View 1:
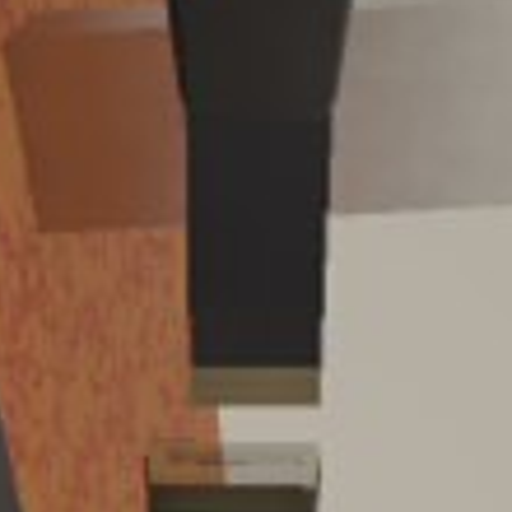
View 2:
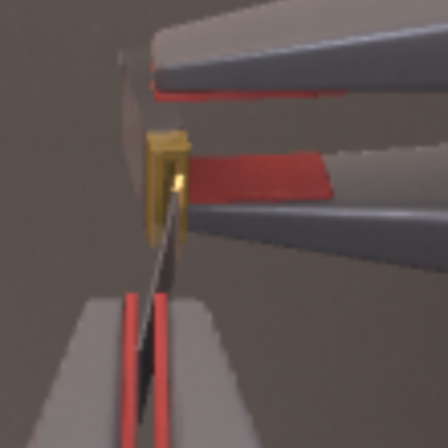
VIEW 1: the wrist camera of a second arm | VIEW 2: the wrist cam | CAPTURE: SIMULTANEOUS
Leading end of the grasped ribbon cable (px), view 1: (254, 405)
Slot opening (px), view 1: (232, 457)
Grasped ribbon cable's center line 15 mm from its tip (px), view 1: (256, 249)
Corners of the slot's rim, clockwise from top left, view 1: (166, 452), (298, 452), (299, 462), (166, 461)
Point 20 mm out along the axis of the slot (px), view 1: (232, 285)
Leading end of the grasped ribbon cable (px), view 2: (179, 211)
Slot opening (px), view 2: (170, 199)
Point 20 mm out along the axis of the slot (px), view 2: (195, 277)
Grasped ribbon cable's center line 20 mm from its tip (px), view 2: (160, 294)
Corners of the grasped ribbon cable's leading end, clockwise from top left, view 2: (177, 174), (183, 174), (180, 247), (175, 246)
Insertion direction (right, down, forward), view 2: [-0.14, -0.67, 0.73]
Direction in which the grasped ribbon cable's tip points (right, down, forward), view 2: [0.17, -0.66, 0.73]
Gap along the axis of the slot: 6.7 mm
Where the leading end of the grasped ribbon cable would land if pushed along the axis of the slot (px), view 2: (171, 187)
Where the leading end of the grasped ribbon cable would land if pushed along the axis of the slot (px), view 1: (253, 458)
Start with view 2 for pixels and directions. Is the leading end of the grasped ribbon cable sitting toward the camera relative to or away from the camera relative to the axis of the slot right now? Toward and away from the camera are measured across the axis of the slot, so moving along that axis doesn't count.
Toward
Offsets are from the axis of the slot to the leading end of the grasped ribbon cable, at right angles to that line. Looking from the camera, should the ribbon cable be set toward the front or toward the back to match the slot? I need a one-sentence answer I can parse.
It should be set toward the back.
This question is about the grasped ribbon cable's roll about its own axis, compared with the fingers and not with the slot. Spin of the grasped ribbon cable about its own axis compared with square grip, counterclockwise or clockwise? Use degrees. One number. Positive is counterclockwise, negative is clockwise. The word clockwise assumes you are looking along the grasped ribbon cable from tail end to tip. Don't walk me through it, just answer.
0
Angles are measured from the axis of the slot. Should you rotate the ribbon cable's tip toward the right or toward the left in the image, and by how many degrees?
Toward the left, 17°
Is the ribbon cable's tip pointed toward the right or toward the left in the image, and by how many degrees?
Toward the right, 17°
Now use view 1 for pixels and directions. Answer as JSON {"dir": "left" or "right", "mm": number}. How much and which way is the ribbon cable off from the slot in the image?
{"dir": "right", "mm": 2.2}
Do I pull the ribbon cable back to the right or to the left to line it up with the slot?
left
